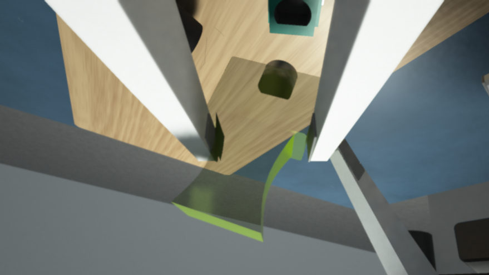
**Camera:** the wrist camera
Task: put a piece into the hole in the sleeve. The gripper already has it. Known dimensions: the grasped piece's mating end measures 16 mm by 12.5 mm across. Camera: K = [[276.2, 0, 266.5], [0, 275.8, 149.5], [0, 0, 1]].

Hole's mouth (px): x=292, y=15
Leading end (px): x=281, y=71
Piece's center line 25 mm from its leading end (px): x=264, y=114
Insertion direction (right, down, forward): [0.14, -0.89, 0.44]

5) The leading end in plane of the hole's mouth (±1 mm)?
No
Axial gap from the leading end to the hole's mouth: 19.6 mm
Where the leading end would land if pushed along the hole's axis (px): x=286, y=42
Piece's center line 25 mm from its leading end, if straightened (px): x=274, y=115

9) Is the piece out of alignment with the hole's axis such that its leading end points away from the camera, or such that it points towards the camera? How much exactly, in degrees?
1.3 deg towards

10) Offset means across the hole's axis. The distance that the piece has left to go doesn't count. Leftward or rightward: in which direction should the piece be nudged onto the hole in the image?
Rightward

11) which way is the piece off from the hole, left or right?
left

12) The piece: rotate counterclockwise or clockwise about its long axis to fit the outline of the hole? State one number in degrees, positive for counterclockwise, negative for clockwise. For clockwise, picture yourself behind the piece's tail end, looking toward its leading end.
0.0

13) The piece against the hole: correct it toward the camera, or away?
toward the camera

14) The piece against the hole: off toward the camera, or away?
away
